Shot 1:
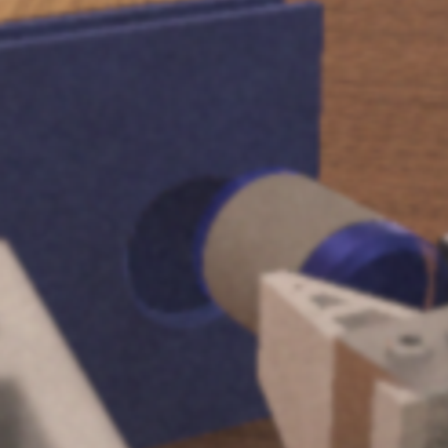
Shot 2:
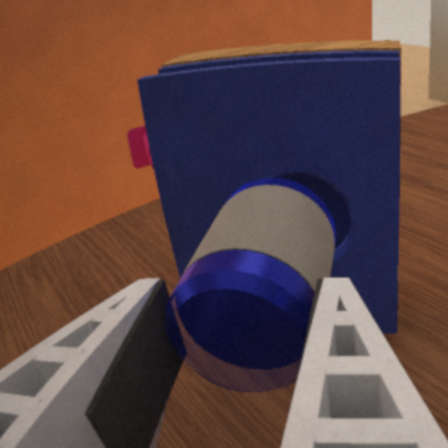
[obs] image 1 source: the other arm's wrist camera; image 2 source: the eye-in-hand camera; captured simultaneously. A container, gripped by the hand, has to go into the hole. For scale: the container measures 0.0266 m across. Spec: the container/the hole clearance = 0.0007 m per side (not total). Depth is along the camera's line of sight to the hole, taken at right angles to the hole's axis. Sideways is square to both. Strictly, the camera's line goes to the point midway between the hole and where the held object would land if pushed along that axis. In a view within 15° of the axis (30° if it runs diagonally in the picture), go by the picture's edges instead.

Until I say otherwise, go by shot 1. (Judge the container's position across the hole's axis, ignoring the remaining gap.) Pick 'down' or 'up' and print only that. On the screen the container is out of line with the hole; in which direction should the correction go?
down

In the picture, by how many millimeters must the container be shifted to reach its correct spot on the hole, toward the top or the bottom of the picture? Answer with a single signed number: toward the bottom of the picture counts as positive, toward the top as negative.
+8 mm

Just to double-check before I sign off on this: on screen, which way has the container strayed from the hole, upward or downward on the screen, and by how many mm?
Upward, 8 mm

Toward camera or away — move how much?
8 mm away from the camera.

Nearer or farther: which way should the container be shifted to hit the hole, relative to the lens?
Farther

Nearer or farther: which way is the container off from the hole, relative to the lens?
Nearer
